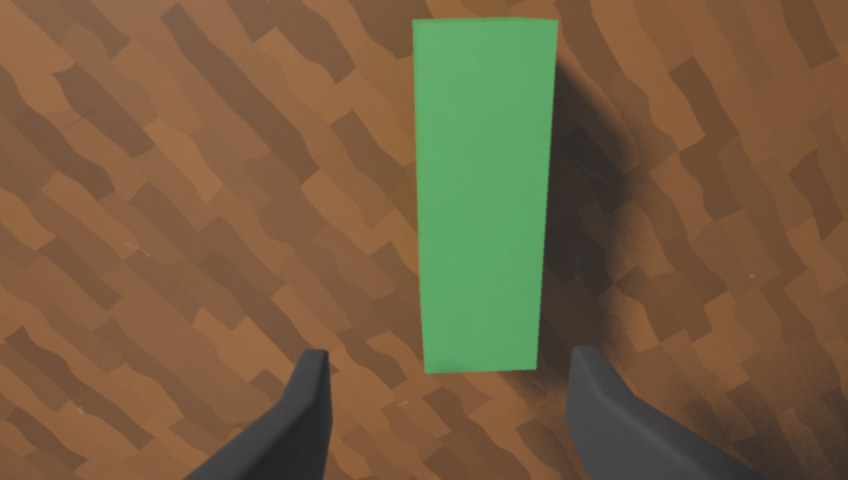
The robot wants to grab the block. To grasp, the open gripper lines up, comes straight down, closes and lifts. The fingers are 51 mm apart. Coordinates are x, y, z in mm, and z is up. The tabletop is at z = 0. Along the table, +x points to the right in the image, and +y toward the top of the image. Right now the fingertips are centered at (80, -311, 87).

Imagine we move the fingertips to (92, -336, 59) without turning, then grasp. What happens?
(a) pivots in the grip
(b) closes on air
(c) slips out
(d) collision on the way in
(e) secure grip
b
